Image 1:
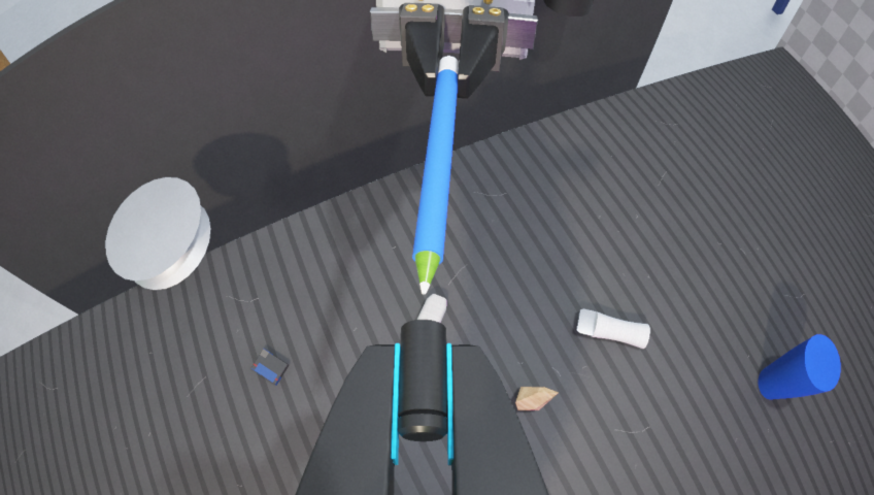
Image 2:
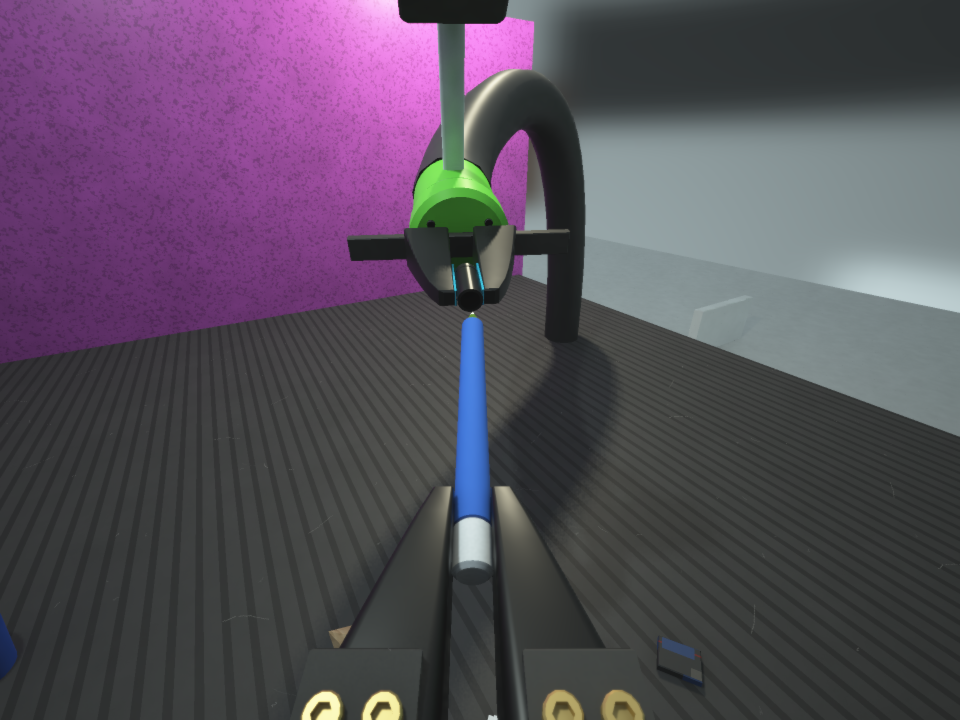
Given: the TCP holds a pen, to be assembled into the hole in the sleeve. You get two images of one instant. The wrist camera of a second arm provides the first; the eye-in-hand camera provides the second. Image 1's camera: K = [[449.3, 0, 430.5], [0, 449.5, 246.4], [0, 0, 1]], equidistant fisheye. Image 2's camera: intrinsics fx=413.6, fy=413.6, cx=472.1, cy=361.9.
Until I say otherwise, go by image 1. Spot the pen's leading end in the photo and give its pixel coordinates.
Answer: x=423, y=293
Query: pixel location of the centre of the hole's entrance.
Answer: x=423, y=330
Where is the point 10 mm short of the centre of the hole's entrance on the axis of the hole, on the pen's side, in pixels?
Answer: x=423, y=298
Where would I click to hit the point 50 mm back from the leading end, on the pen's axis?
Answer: x=437, y=166
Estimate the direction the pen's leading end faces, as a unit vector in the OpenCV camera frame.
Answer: [-0.09, 0.82, -0.57]
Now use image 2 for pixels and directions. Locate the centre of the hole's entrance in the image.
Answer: x=470, y=300
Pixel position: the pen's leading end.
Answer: x=472, y=313
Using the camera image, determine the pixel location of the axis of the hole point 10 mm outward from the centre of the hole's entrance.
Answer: x=472, y=311
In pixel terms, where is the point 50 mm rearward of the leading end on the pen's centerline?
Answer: x=472, y=381
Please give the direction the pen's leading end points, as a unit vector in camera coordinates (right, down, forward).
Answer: [0.00, -0.57, 0.82]
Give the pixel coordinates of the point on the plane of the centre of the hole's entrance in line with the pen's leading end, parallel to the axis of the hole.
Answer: x=470, y=300
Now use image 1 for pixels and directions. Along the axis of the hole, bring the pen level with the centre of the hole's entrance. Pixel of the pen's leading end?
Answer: x=423, y=330
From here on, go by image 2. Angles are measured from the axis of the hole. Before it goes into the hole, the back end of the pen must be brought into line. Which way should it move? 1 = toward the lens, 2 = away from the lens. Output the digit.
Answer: 2
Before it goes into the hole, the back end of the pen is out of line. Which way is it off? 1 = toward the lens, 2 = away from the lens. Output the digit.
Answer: 1
